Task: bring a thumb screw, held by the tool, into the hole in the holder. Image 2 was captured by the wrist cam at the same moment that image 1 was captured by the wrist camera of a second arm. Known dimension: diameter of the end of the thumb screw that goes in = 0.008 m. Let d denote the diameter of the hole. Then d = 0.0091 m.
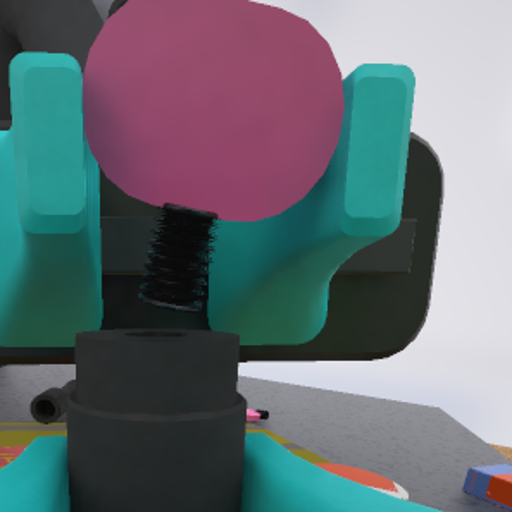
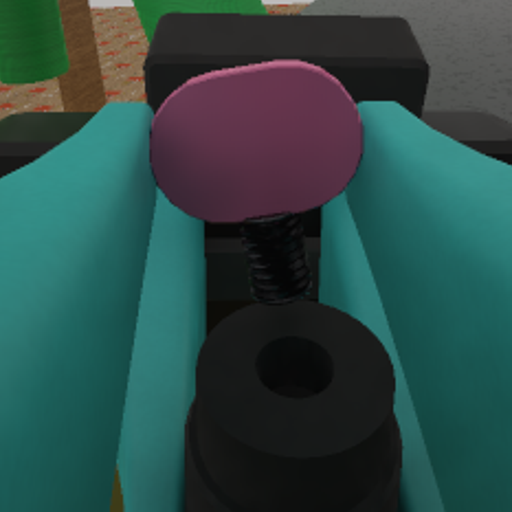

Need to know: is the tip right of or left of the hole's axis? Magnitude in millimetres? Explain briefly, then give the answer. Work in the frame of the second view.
Tip at [282, 289], hole at [294, 365]
Gap along the axis ≈ 4.3 mm
Pushed straight in, it lands at [281, 318]
Its miss has a component of 15.0 px left
Scale that way ≈ 8.27 px/mm
Offset = 15.0 / 8.27 = 1.8 mm
Answer: 1.8 mm left

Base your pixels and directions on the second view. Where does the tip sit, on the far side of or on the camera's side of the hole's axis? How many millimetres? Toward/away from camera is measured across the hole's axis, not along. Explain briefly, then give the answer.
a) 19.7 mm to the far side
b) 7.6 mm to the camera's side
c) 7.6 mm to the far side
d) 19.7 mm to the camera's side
The second view: tip at [282, 289], hole at [294, 365]
The first view: tip at [169, 303], hole at [156, 334]
Let g be the gap along the axis, d the offset away from the second view's camera, and s the offset to the right in the second view
s ≈ -1.8 mm
In the second view it looks 8.3 mm out along the axis: 0.72 g + 0.69 d + 0.01 s = 8.3
In the first view it looks 3.7 mm out along the axis: 1.0 g - 0.08 d = 3.7
Solving: g = 4.3 mm, d = 7.6 mm
Answer: c

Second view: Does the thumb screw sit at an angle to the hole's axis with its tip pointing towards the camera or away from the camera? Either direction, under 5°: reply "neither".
towards

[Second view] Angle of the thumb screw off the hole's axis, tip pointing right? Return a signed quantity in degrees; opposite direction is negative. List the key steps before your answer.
Tip at [282, 289]
20 mm back along its center line: [254, 135]
If it were straight, that would be at [286, 143]
The difference has a component of 33.0 px left
At about 8.41 px/mm, that's 33.0 / 8.41 = 3.9 mm
Its rear end leans asin(3.9 / 20) = 11° that way, so its tip points right
Answer: 11
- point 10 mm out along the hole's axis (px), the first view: [157, 258]
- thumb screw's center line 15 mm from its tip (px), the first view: [199, 165]
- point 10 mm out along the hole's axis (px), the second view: [297, 291]
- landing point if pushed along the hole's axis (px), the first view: [168, 339]

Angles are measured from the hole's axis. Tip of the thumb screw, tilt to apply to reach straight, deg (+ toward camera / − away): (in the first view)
10°

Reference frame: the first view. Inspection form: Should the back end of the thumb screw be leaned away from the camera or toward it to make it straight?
The back end should be leaned 10° away from the camera.
